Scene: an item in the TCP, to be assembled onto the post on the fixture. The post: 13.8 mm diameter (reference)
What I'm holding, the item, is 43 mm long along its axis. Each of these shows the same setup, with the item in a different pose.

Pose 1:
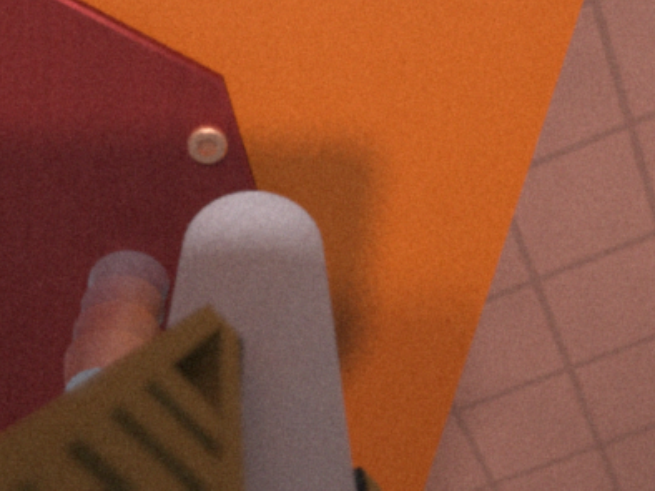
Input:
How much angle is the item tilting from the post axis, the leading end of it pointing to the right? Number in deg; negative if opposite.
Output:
2
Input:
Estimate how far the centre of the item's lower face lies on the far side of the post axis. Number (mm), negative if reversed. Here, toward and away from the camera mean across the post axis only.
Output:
-27.5
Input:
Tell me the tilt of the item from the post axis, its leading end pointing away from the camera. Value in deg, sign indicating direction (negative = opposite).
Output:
2

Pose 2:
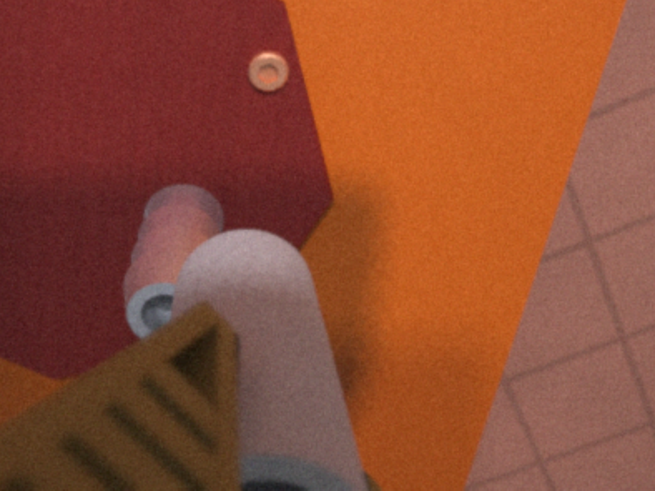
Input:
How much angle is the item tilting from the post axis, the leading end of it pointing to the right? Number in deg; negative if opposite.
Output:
-2
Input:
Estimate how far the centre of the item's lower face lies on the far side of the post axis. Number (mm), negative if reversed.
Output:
-8.0
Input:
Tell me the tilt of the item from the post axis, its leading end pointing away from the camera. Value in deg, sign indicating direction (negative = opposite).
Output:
11

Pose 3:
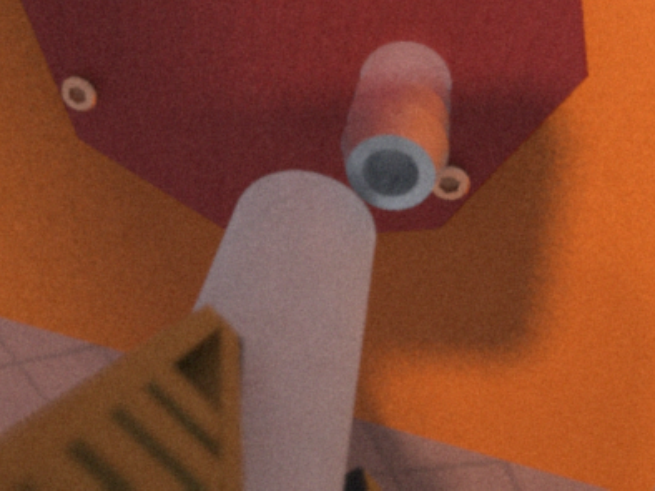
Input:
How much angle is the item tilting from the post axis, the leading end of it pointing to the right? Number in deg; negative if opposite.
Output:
-1
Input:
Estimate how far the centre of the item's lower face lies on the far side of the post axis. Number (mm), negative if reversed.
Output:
10.4
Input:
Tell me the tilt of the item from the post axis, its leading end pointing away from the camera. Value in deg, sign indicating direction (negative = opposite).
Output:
-2

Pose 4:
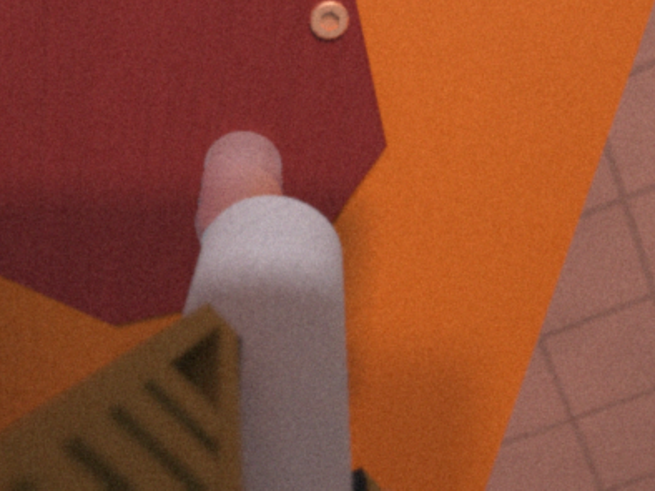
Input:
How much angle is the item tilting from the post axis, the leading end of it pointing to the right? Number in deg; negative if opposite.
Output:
4
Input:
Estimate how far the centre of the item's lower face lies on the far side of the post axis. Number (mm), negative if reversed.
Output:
-5.5
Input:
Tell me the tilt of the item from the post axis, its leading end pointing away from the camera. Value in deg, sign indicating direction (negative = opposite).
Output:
1

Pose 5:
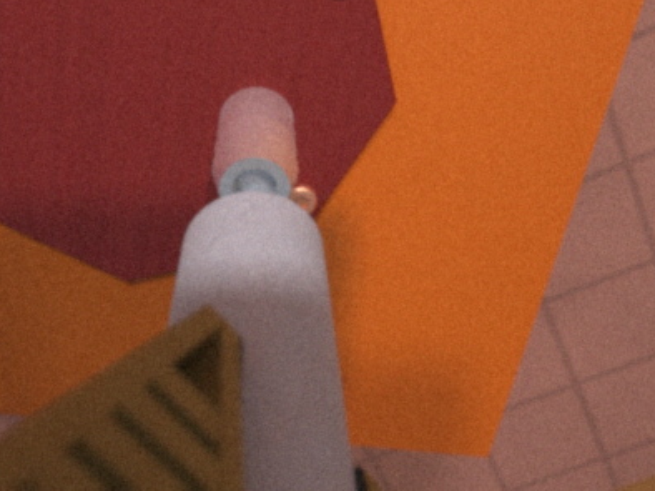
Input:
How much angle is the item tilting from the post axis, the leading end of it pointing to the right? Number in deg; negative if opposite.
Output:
0
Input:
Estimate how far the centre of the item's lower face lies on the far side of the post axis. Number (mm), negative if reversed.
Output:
0.0
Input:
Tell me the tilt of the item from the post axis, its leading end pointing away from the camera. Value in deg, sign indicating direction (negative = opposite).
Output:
0

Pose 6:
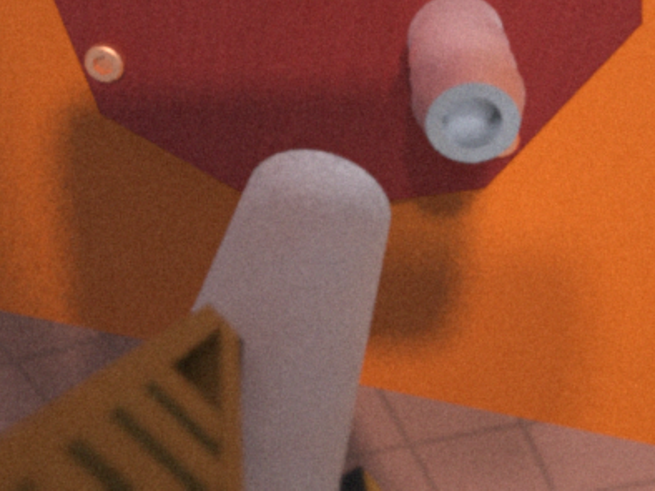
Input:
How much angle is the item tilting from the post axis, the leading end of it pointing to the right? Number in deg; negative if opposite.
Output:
8
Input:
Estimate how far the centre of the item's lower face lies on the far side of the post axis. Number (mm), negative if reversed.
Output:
10.6
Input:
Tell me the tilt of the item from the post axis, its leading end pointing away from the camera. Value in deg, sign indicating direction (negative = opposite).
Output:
-8

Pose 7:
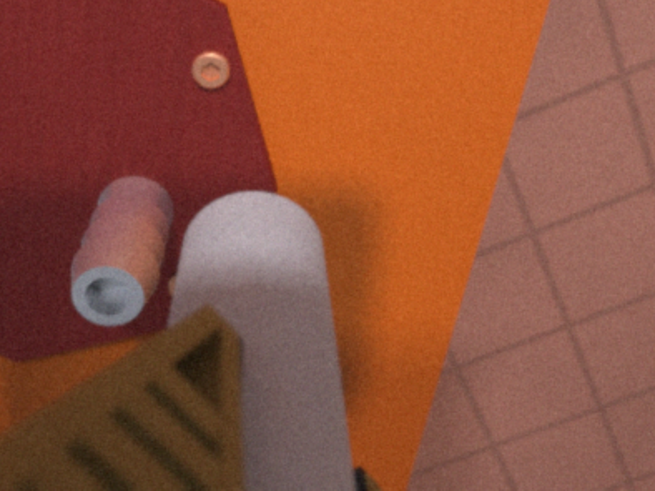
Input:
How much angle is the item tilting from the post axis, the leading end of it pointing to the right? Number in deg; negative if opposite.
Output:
0
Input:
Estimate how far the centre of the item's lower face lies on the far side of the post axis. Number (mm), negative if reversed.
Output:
-19.1
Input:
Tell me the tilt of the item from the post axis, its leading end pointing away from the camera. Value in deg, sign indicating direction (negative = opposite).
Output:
0
